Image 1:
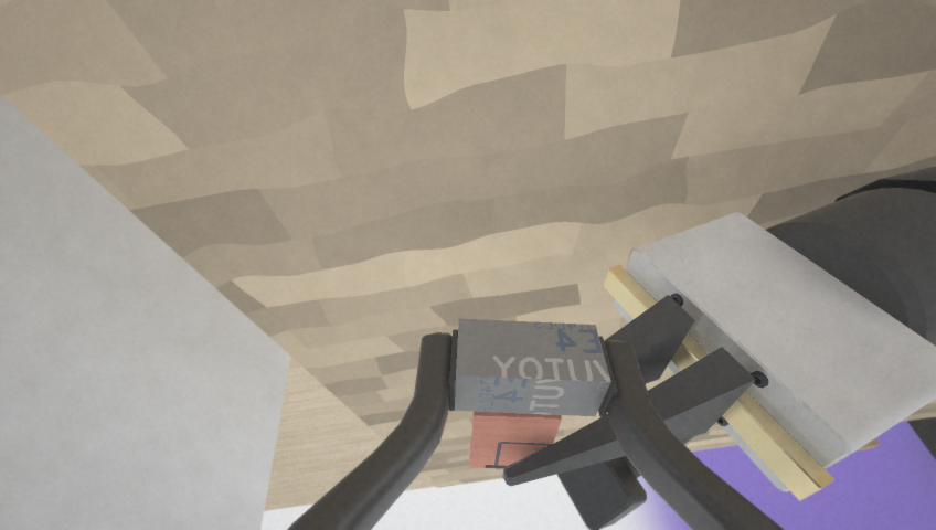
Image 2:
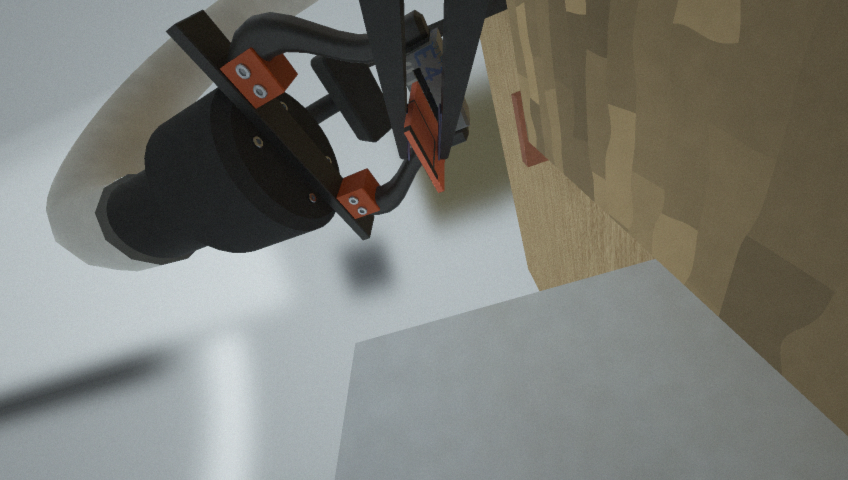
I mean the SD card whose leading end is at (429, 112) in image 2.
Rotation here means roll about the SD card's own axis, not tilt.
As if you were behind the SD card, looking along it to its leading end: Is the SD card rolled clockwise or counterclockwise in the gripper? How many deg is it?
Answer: counterclockwise, 26 degrees
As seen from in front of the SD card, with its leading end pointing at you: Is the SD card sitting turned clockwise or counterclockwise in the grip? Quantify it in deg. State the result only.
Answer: clockwise, 26 degrees
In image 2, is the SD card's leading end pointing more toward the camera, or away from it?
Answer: away
